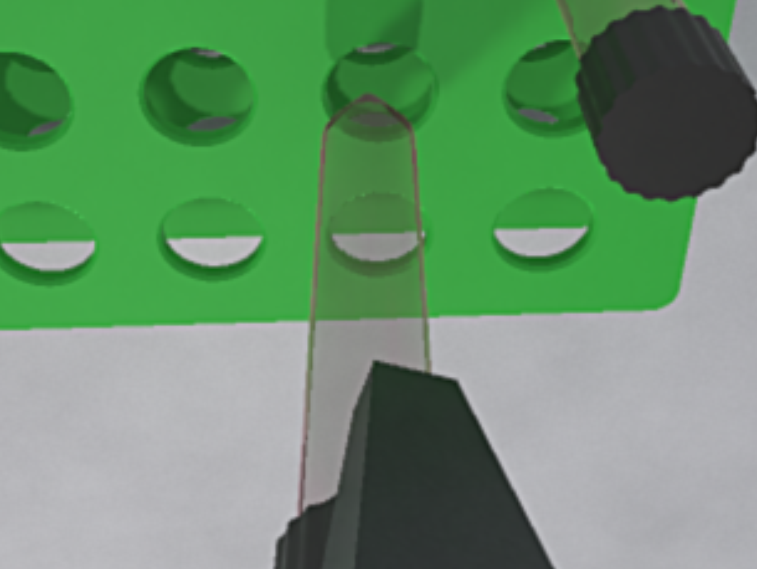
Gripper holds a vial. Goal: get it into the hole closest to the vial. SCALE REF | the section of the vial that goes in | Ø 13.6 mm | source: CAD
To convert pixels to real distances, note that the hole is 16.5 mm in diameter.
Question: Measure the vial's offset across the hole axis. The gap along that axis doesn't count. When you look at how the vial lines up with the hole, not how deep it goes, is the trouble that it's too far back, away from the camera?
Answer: Yes
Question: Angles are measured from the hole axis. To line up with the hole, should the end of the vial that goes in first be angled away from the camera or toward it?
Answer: toward
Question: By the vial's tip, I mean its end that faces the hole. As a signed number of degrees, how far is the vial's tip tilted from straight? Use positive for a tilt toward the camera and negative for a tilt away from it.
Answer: -4°
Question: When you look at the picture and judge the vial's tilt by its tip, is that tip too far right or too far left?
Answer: The tip is too far right.
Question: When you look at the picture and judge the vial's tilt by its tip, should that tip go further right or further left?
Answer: The tip should go further left.
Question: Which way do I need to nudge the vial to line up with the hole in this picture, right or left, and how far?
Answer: Right, 2 mm
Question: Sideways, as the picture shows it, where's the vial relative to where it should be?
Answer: Too far left
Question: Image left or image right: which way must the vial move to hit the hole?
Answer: Image right
